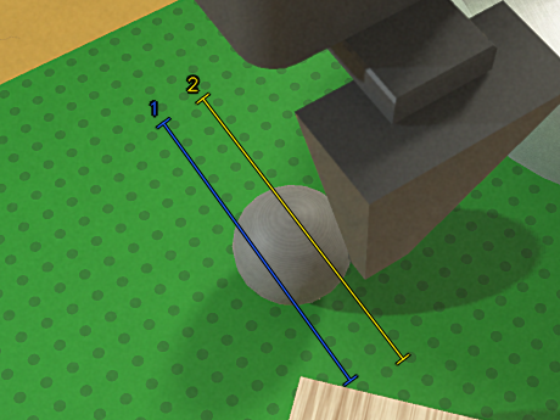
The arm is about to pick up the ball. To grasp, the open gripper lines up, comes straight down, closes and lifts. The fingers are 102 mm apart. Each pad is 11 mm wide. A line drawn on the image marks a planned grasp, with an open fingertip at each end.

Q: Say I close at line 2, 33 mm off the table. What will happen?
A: It slips out of the fingers as they lift.
